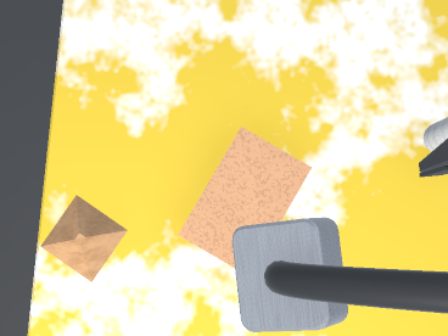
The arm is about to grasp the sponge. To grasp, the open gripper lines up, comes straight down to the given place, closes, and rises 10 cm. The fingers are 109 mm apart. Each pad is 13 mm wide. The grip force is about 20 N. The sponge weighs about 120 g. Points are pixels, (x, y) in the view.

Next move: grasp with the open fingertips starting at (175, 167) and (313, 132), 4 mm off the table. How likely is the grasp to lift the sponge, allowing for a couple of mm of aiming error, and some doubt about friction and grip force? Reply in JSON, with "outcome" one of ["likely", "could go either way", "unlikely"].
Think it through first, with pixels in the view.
Way in: clear.
The fingers overlap it by 22 mm from their tips.
They meet a corner or a slope.
That's too steep for friction to hold.
Answer: {"outcome": "unlikely"}
